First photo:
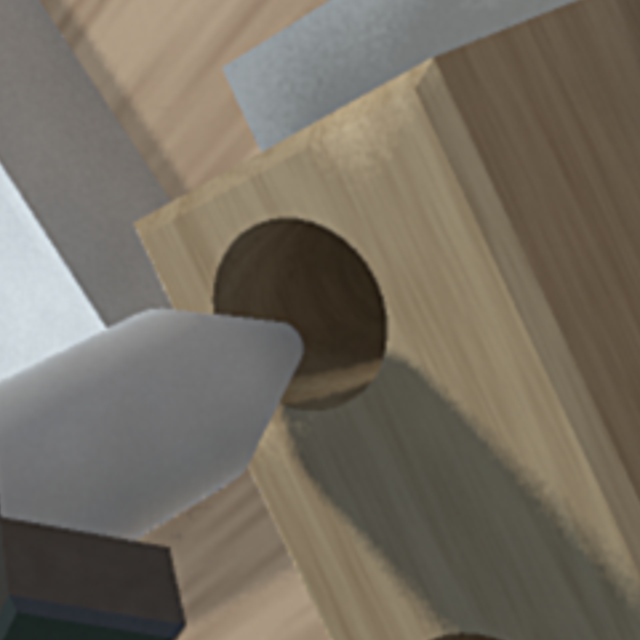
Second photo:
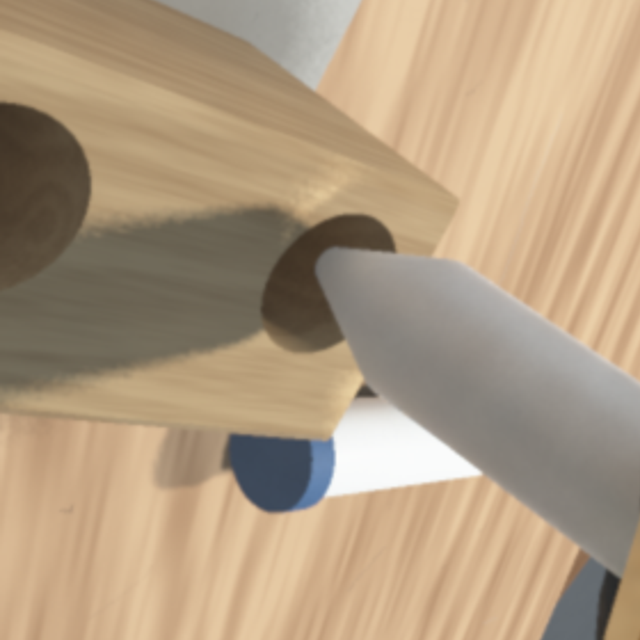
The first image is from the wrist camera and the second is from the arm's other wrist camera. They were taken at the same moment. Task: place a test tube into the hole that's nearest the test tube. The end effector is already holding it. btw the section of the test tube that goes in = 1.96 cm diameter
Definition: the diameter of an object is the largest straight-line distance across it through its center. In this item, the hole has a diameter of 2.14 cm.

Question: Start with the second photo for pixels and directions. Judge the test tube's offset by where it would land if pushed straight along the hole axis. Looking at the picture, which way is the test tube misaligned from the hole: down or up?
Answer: Up
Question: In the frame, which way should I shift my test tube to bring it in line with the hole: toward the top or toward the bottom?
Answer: bottom
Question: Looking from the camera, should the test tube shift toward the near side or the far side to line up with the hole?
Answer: Far side
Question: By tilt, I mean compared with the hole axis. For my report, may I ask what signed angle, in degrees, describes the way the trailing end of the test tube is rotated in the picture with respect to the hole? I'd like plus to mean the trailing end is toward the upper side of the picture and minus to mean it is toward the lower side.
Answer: +3°
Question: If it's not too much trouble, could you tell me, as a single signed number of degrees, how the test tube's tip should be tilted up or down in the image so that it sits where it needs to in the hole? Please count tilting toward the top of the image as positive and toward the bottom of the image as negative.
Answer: +3°
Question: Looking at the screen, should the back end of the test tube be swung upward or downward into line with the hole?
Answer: downward
